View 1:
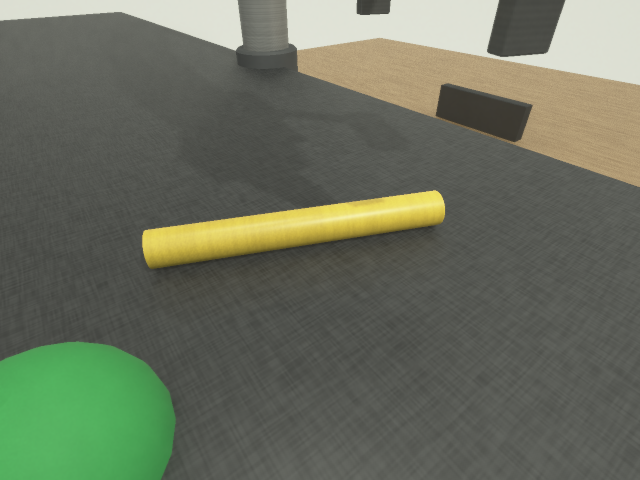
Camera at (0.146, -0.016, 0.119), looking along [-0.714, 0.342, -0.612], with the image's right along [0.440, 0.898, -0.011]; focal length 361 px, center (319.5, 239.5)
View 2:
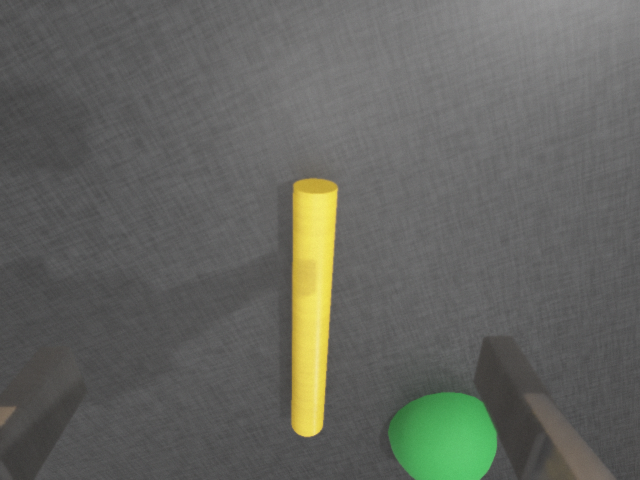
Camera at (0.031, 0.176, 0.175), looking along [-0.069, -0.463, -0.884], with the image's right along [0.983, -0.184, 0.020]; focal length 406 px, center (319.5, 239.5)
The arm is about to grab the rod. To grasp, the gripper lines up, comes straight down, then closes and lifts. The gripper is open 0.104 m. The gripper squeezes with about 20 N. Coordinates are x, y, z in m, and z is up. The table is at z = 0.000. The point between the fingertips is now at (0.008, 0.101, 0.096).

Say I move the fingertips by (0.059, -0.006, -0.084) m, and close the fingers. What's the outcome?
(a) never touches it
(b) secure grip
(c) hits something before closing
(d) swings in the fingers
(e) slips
c

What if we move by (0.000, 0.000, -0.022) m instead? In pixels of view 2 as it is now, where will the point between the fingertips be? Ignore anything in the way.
(284, 311)

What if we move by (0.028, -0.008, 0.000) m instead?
(387, 370)

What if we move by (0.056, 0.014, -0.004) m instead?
(490, 276)

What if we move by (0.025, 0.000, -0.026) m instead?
(363, 291)

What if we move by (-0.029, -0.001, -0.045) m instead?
(210, 288)

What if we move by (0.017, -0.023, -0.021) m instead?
(350, 360)

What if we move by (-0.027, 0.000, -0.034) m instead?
(208, 303)
